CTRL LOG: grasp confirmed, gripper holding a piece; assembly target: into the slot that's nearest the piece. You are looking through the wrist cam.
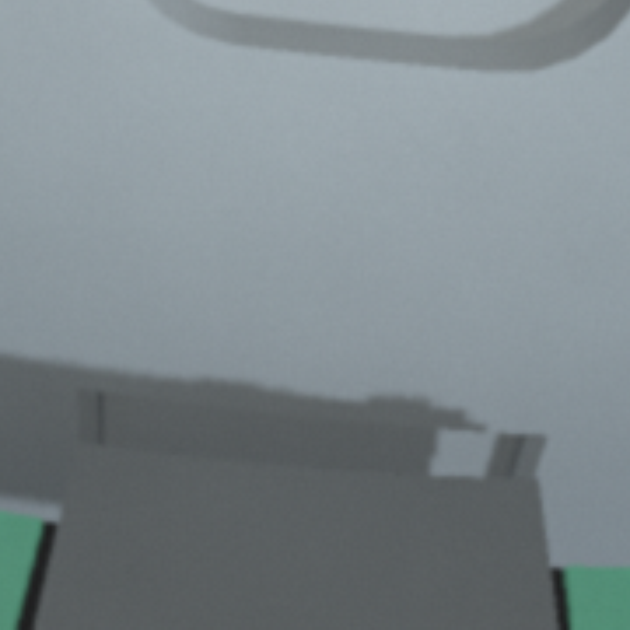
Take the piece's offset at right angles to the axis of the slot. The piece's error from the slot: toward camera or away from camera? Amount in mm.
Toward camera, 5.0 mm.

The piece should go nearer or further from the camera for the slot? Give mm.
Further, 5.0 mm.

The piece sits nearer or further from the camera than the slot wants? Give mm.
Nearer, 5.0 mm.

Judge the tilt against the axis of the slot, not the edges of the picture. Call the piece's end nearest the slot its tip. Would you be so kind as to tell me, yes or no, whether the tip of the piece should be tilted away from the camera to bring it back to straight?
No

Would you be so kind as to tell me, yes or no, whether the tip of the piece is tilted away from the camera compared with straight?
Yes
